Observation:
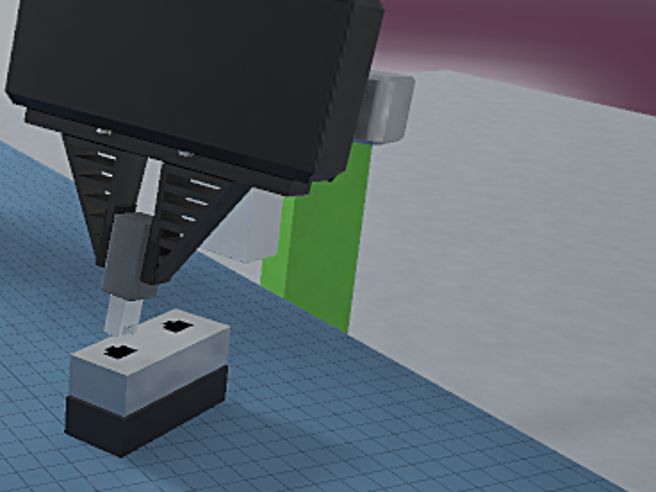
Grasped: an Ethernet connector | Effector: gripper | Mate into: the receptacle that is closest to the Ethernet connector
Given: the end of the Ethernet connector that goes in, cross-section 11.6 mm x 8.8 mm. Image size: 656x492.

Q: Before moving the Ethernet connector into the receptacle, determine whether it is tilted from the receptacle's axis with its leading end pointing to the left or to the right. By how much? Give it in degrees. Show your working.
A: Leading end at (120, 332)
30 mm back along its center line: (136, 254)
If it were straight, that would be at (125, 254)
The difference has a component of 11.0 px to the right
At about 2.82 px/mm, that's 11.0 / 2.82 = 3.9 mm
Its tail end leans asin(3.9 / 30) = 7° that way, so its leading end points to the left
So: 7 deg left
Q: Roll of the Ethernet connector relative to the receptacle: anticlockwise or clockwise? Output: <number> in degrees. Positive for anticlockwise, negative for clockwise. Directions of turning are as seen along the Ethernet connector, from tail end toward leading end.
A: 1
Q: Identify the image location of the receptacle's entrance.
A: (120, 352)
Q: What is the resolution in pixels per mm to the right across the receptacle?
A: 2.7
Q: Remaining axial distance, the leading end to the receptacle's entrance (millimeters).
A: 8.1 mm
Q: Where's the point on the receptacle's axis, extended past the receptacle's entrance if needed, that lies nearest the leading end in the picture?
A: (121, 331)
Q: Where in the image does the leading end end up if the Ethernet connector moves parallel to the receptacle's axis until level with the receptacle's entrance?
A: (118, 353)
